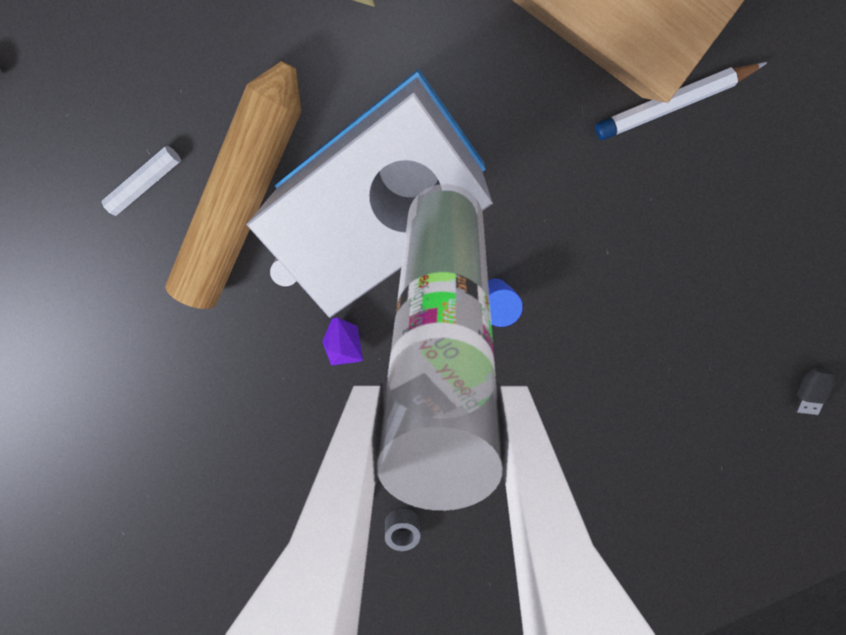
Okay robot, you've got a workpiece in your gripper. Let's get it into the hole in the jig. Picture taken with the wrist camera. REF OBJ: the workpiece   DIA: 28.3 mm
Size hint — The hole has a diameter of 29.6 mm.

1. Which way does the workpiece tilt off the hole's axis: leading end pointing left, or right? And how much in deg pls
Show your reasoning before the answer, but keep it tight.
Leading end at (445, 217)
50 mm back along its center line: (443, 291)
If it were straight, that would be at (449, 264)
The difference has a component of 4.2 px left
At about 3.19 px/mm, that's 4.2 / 3.19 = 1.3 mm
Its tail end leans asin(1.3 / 50) = 1° that way, so its leading end points right
So: 1 deg right
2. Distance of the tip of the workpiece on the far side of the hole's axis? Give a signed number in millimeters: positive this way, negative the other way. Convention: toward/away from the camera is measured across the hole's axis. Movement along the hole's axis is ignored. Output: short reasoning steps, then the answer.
Leading end at (445, 217), hole at (405, 197)
Gap along the axis ≈ 16.4 mm
Pushed straight in, it lands at (444, 205)
Its miss has a component of 7.4 px to the far side
Scale that way ≈ 2.44 px/mm
Offset = 7.4 / 2.44 = 3.0 mm
So: 3.0
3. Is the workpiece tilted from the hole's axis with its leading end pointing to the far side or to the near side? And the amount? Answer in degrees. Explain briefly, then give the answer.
Leading end at (445, 217)
50 mm back along its center line: (443, 291)
If it were straight, that would be at (449, 264)
The difference has a component of 27.7 px to the far side
At about 2.97 px/mm, that's 27.7 / 2.97 = 9.3 mm
Its tail end leans asin(9.3 / 50) = 11° that way, so its leading end points to the near side
So: 11 deg to the near side
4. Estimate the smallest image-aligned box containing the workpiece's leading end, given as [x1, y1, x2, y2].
[412, 186, 478, 246]
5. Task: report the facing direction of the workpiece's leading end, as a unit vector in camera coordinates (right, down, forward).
[0.04, -0.59, 0.80]
